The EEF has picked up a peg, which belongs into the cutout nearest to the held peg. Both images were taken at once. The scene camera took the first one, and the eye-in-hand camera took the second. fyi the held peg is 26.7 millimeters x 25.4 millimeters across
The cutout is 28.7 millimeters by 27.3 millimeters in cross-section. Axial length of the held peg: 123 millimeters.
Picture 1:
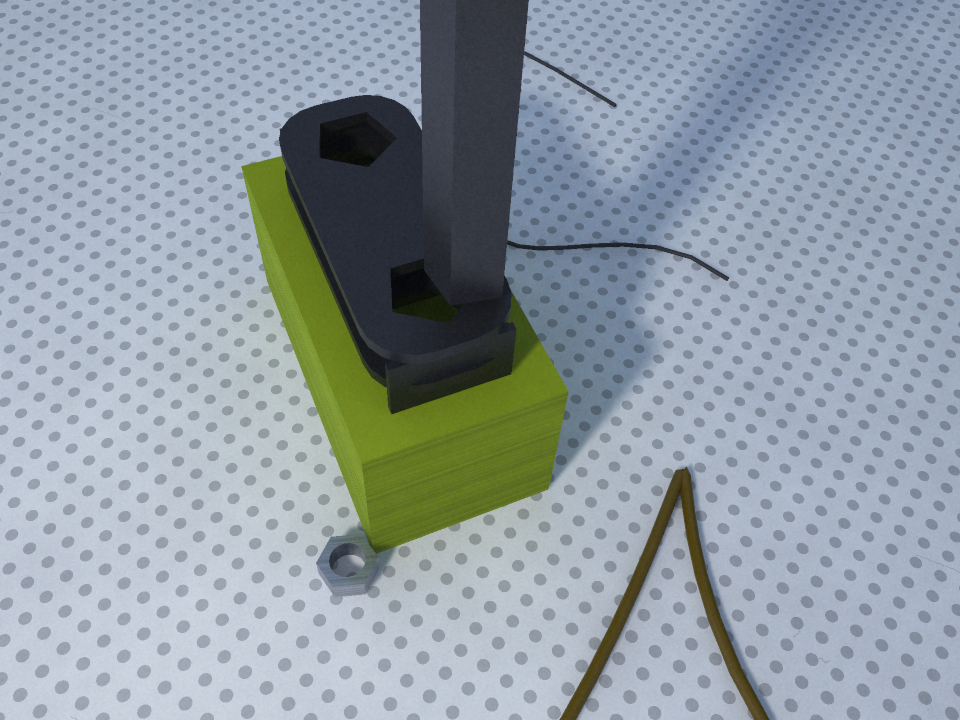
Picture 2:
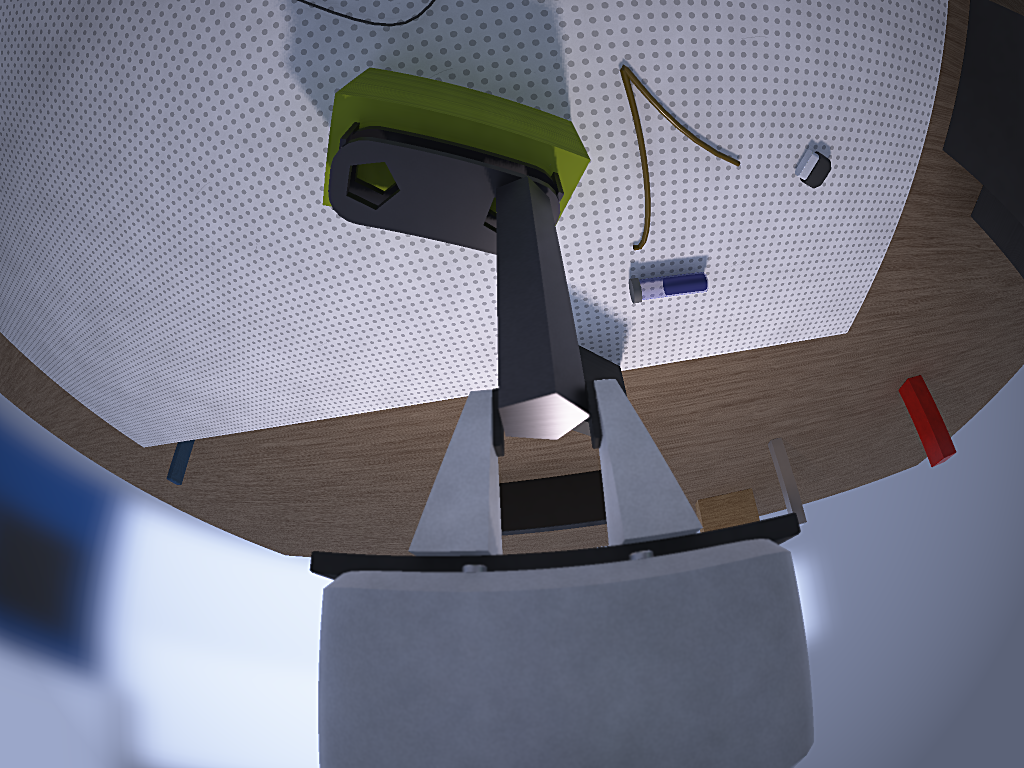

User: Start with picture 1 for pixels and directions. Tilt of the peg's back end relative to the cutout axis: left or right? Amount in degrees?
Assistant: 0 degrees
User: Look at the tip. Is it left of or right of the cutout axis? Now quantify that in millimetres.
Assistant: right, 11.9 mm
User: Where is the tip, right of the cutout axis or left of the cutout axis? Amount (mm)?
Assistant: right, 11.9 mm
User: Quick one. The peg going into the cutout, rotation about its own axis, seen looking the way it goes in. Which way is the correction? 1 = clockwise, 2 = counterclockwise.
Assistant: 1
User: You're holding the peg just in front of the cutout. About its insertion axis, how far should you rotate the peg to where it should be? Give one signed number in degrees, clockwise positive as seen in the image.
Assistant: +26°
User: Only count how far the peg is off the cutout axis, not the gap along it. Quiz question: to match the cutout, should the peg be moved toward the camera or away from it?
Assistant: Toward it
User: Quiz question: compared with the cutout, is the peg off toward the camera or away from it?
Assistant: Away from it
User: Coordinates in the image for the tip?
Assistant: (468, 274)
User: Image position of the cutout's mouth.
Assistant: (430, 288)
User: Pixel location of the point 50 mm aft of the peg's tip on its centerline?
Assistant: (473, 155)
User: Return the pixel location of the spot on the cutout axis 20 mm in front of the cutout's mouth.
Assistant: (429, 245)
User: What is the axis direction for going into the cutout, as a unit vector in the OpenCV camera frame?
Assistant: [-0.04, 0.58, 0.82]
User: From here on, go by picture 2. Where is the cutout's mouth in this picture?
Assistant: (511, 217)
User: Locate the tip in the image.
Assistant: (521, 200)
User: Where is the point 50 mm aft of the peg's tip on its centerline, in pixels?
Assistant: (527, 260)
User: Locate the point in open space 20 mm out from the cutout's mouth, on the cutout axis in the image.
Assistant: (512, 239)
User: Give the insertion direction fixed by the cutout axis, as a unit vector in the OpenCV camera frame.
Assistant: [-0.03, -0.82, 0.57]
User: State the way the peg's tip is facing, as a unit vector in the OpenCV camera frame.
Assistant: [-0.03, -0.82, 0.57]
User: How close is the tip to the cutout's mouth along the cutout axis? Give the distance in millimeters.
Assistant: 2.0 mm
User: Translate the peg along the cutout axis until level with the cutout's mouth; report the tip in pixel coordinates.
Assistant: (520, 198)
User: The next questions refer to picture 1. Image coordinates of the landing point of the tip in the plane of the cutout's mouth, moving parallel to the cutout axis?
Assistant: (468, 278)
